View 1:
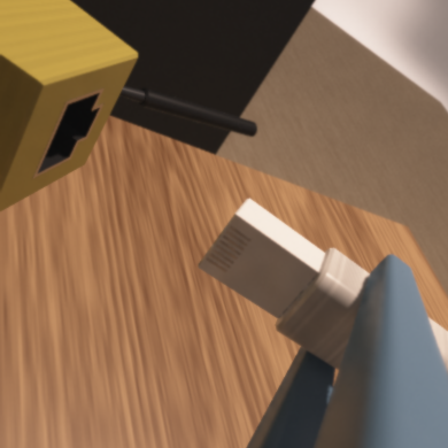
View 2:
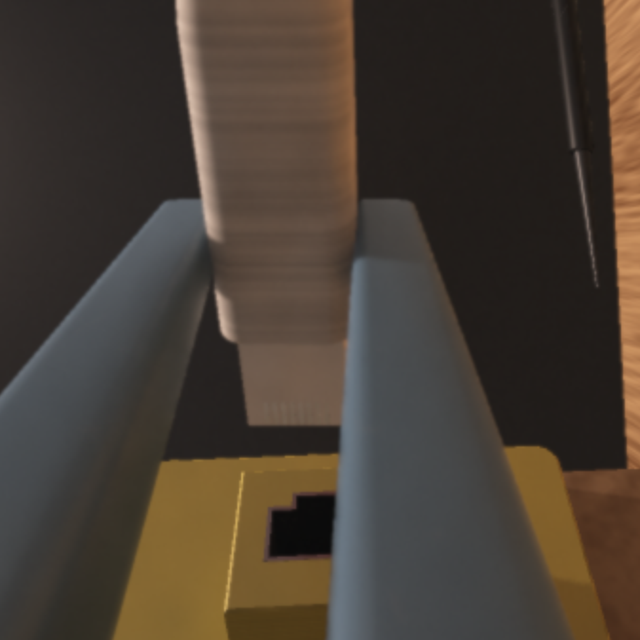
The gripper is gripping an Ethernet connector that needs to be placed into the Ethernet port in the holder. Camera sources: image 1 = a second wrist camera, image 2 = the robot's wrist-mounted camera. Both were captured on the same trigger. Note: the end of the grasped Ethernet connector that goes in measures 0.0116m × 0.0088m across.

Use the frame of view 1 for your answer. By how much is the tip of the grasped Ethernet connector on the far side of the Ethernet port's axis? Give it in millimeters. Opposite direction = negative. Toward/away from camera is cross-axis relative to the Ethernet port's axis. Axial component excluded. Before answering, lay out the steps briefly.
View 1: tip at (222, 231), Ethernet port at (68, 132)
View 2: tip at (300, 406), Ethernet port at (315, 531)
Let g be the gap along the axis, d the offset away from view 1's camera, and s the offset downward in view 1
s ≈ -0.7 mm
In view 1 it looks 22.5 mm out along the axis: 0.96 g + 0.3 d = 22.5
In view 2 it looks -0.6 mm across the axis (right is positive): 0.64 d + 0.77 s = -0.6
Solving: g = 23.5 mm, d = -0.1 mm
Final answer: -0.1
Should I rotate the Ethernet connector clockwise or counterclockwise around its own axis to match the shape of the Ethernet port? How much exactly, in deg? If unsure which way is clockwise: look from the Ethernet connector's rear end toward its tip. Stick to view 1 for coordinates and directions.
3° counterclockwise
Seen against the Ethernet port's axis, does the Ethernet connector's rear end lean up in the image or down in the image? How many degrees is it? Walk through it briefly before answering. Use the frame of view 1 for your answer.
Tip at (222, 231)
20 mm back along its center line: (327, 303)
If it were straight, that would be at (327, 303)
The difference has a component of 0.0 px up in the image
At about 5.93 px/mm, that's 0.0 / 5.93 = 0.0 mm
Its rear end leans asin(0.0 / 20) = 0° that way
Final answer: 0°
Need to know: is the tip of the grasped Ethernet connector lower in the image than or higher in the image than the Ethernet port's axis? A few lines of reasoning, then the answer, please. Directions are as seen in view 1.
Tip at (222, 231), Ethernet port at (68, 132)
Gap along the axis ≈ 23.6 mm
Pushed straight in, it lands at (71, 128)
Its miss has a component of 5.4 px up in the image
Scale that way ≈ 7.29 px/mm
Offset = 5.4 / 7.29 = 0.7 mm
Final answer: higher
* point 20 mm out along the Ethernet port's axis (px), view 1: (198, 221)
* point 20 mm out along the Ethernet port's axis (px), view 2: (307, 428)
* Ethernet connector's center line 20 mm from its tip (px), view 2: (290, 273)
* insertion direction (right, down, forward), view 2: [0.00, 0.85, 0.53]
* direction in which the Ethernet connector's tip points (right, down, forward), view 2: [0.00, 0.85, 0.53]
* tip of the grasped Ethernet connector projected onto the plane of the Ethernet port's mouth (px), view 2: (310, 529)
